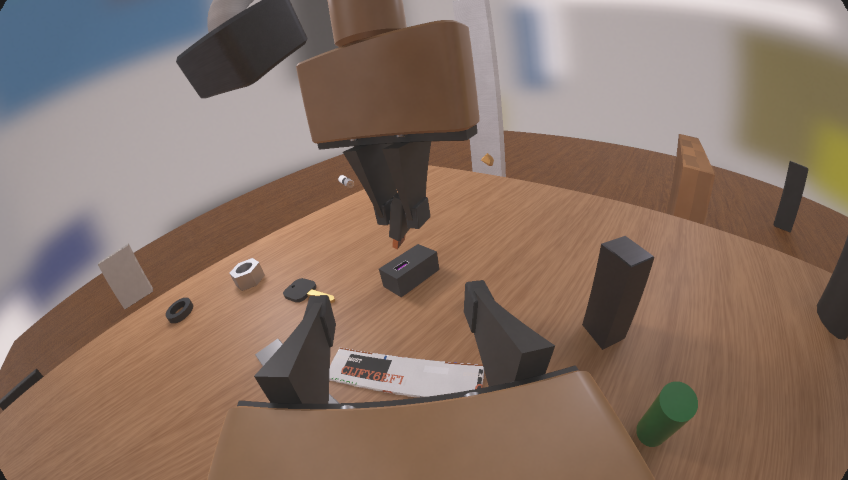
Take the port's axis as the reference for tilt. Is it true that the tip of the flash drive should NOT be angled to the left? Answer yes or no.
yes
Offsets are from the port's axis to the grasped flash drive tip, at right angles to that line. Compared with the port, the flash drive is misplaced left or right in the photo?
Right
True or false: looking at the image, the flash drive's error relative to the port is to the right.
True
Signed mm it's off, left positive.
-1.7 mm
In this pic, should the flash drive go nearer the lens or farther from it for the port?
Farther
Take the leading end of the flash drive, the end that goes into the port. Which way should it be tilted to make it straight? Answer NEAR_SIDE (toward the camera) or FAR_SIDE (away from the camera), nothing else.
NEAR_SIDE
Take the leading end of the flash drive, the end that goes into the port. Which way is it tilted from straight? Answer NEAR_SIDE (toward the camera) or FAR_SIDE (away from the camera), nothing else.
FAR_SIDE
